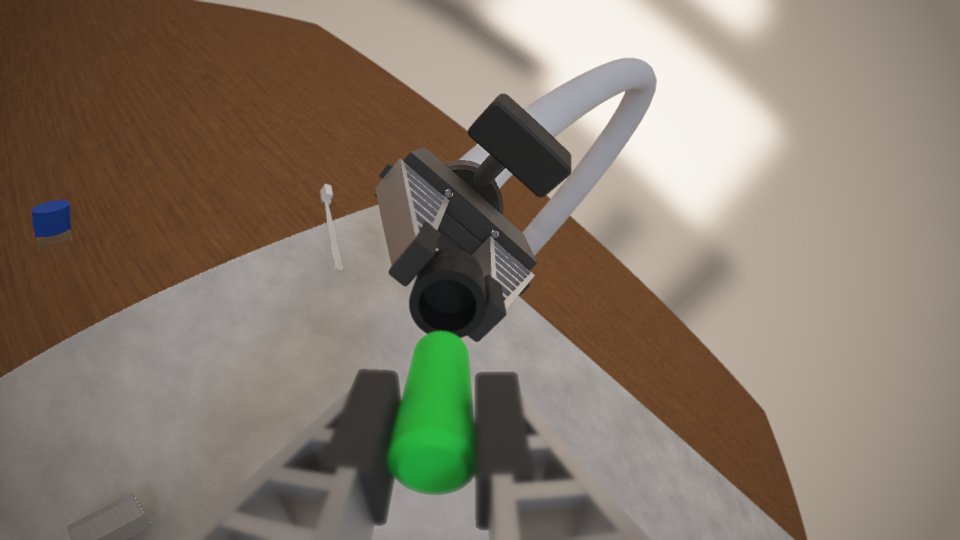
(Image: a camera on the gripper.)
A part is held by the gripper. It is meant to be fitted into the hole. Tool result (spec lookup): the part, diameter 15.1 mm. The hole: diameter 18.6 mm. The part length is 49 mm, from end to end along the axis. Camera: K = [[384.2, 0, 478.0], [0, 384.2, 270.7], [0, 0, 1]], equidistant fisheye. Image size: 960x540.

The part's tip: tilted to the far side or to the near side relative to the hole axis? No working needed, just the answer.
far side
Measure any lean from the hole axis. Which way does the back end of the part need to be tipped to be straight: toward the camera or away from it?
The back end needs to be tipped away from the camera.
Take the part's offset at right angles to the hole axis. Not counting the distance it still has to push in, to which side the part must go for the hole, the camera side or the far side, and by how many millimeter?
To the camera side, 4.7 mm.
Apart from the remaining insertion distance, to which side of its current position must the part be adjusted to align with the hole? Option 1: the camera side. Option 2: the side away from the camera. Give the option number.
1
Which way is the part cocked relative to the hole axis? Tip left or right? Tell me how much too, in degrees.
left, 1 degree
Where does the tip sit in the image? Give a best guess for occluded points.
(441, 354)
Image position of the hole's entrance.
(447, 306)
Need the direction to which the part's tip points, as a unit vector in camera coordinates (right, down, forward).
[-0.06, -0.20, 0.98]
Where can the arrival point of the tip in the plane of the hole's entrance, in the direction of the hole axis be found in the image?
(445, 319)
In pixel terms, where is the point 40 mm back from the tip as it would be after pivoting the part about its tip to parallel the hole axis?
(428, 465)
